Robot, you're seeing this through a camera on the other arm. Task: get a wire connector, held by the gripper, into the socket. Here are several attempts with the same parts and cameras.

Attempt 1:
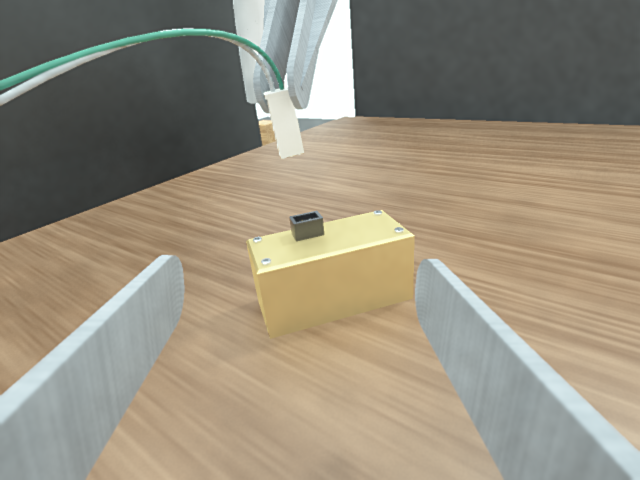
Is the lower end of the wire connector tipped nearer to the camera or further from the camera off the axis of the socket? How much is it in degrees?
3° further

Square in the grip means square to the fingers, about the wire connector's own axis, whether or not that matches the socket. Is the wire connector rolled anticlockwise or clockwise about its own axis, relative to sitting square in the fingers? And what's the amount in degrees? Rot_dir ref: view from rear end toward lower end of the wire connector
28° anticlockwise

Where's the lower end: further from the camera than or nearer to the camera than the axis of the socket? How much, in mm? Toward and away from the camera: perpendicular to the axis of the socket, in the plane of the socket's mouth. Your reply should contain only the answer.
10.4 mm further

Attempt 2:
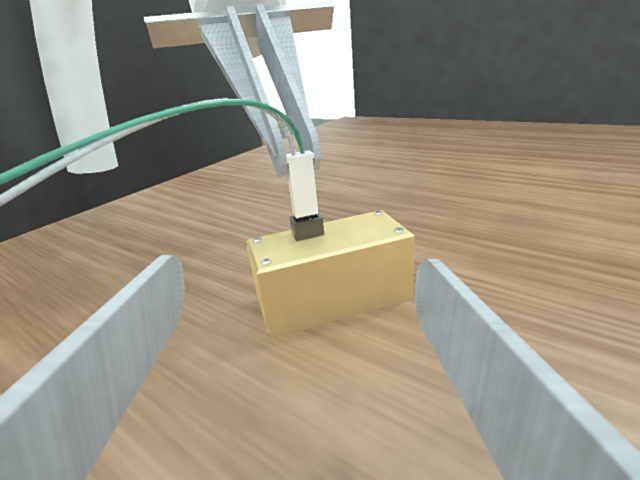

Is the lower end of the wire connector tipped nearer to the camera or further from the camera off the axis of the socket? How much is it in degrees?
0°

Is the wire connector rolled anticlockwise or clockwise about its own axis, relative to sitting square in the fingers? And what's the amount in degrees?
0°

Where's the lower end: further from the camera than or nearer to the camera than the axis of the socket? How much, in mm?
0.0 mm
